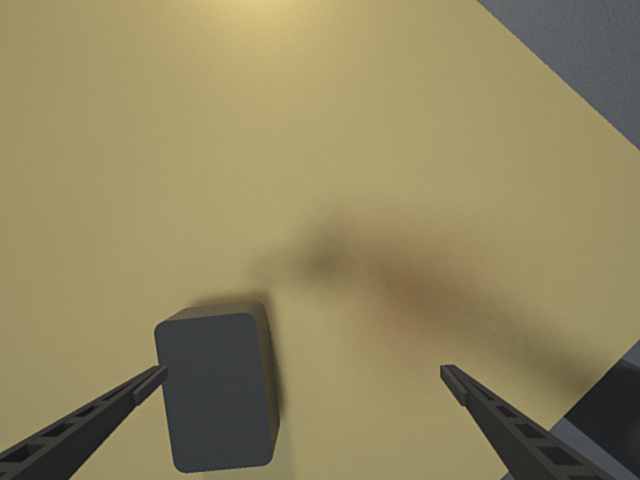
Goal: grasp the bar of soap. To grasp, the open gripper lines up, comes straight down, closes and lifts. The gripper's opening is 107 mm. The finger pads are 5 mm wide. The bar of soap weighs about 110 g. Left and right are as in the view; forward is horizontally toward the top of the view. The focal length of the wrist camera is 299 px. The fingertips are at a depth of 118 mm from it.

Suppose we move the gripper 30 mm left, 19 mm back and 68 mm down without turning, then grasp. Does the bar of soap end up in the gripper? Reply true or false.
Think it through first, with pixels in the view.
Open fingertips: (178, 346) and (348, 345)
Their height above the table: 8 mm
Way in: a finger hits the bar of soap at (160, 356).
Answer: false

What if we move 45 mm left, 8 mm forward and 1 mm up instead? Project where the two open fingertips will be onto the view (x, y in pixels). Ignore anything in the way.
(52, 351) and (323, 350)

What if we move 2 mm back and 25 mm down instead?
(195, 350) and (419, 349)

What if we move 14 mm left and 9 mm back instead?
(134, 392) and (403, 392)
